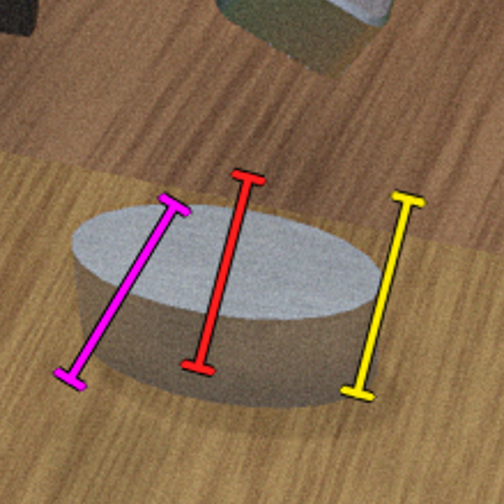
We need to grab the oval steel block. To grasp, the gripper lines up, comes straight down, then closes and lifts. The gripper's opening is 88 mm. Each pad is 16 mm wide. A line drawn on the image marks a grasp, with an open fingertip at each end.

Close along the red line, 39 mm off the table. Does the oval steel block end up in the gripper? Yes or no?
Yes
